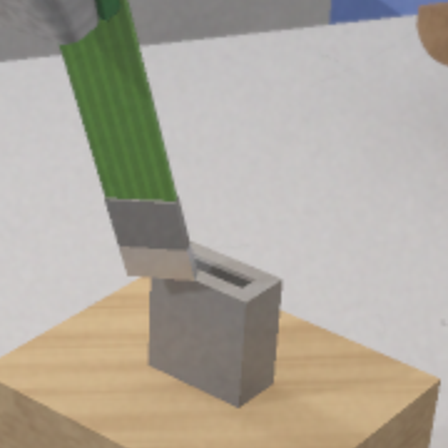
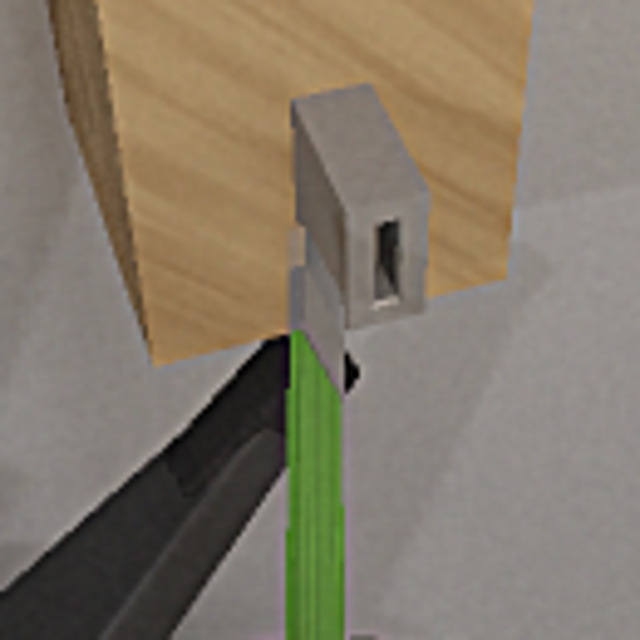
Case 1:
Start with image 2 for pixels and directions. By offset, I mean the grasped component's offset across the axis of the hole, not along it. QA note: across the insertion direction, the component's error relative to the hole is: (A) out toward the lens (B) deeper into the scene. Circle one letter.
A

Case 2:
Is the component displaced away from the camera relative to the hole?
No

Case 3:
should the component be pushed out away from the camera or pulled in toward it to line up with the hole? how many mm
pushed out away from the camera, 4.2 mm

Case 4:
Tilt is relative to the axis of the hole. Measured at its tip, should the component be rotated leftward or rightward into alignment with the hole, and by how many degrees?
Leftward, 16°

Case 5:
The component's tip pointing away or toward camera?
away

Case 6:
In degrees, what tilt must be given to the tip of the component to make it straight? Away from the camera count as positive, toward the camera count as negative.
-8°

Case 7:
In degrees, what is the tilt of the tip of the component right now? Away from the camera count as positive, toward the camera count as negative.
+8°

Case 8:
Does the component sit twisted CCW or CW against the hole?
It sits twisted 20° CCW.

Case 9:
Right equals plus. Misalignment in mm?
-4.5 mm

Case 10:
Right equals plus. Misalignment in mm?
-4.5 mm
